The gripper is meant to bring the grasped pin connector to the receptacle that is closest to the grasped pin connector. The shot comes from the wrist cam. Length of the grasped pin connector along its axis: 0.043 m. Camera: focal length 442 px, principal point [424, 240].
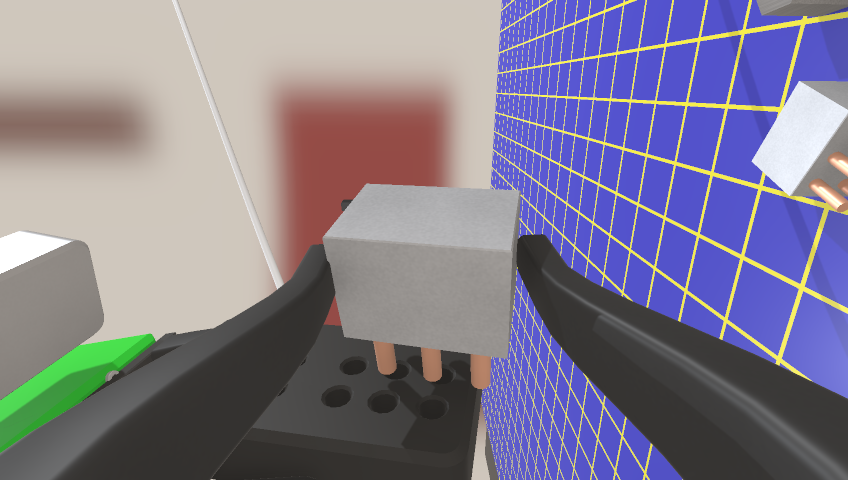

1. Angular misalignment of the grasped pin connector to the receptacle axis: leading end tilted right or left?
Right
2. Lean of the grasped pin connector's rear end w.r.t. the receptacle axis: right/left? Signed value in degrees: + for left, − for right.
2
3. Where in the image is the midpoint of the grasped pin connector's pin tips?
[437, 356]
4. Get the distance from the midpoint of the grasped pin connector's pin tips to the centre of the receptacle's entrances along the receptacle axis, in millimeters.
4.3 mm
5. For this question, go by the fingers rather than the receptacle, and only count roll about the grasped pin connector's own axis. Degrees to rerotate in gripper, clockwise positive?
-15°
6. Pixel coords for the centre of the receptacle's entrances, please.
[390, 384]
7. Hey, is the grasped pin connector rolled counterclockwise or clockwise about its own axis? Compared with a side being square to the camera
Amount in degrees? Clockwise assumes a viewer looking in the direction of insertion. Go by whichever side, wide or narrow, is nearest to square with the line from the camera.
Clockwise, 15°
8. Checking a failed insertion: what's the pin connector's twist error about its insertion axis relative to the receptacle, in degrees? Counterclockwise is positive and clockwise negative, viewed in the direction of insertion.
-3°
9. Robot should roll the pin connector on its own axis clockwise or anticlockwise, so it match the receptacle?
anticlockwise
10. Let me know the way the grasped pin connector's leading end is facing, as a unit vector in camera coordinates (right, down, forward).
[0.07, 0.85, 0.53]
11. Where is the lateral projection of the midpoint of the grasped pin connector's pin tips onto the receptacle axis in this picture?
[389, 370]
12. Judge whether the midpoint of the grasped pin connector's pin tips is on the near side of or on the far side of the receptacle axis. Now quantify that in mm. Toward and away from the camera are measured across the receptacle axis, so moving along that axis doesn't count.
Far side, 4.3 mm
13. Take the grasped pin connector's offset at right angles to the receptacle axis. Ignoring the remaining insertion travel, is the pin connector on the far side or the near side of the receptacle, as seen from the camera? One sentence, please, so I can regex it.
It is on the far side.
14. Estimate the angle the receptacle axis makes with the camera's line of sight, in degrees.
50°
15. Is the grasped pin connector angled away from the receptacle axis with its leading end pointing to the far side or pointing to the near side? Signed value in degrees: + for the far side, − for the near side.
10
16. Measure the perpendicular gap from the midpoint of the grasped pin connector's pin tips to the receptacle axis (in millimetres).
13.4 mm
